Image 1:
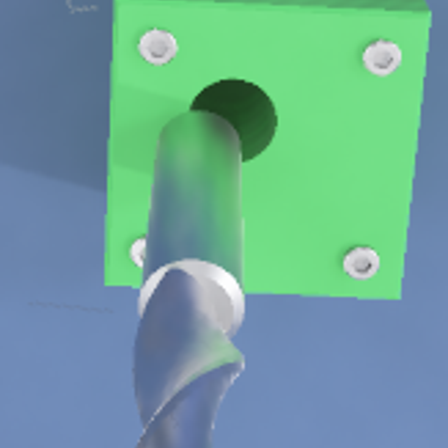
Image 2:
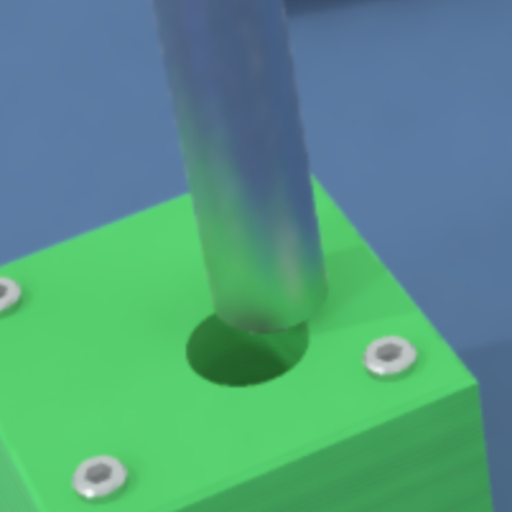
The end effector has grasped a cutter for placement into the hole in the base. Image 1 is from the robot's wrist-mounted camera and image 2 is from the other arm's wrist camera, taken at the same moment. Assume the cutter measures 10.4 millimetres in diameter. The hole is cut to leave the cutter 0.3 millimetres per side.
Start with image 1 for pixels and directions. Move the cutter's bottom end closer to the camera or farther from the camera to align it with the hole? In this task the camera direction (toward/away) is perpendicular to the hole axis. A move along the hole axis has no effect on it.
closer
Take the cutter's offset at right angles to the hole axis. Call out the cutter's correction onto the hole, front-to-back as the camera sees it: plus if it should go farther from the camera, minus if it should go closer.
-3.0 mm
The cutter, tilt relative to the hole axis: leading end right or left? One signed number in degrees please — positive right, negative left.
1
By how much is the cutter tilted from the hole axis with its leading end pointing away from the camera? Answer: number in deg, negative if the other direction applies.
-1
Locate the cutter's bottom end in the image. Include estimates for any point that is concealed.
(198, 147)
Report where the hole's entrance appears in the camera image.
(232, 121)
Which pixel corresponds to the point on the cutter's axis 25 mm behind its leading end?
(194, 233)
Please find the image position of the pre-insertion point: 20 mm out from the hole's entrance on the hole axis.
(236, 182)
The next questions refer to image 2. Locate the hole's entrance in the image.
(247, 343)
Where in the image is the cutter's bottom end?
(271, 302)
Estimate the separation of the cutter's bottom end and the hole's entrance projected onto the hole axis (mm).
0.3
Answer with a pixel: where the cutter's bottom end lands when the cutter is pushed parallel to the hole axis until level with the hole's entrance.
(272, 305)
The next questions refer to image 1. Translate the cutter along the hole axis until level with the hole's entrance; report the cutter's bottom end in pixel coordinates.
(198, 146)
